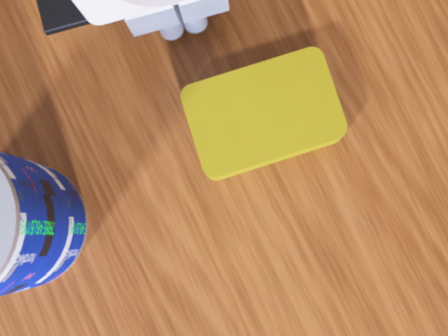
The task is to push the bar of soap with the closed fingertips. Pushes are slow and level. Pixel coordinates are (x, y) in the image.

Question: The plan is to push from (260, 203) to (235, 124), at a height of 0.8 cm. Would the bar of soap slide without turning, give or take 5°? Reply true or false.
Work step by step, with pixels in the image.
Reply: In the image, it goes mostly up.
The center of mass is at (263, 114).
The push's line passes left of the center of mass.
Pushing up, left of the center of mass, turns it clockwise.
Answer: false
